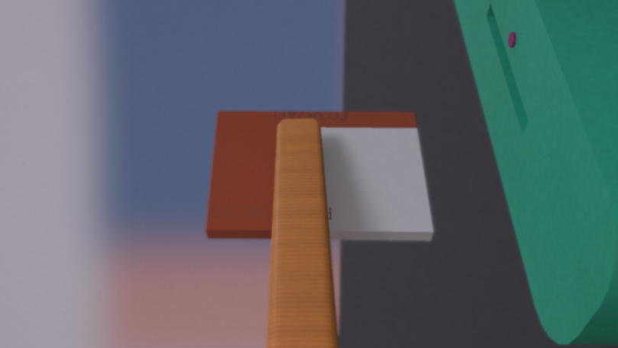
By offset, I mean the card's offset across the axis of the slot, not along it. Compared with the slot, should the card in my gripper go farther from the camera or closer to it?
It should go closer to the camera.
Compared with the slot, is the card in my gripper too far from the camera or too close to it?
It's too far from the camera.
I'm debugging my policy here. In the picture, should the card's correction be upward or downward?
Upward
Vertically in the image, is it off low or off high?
Low
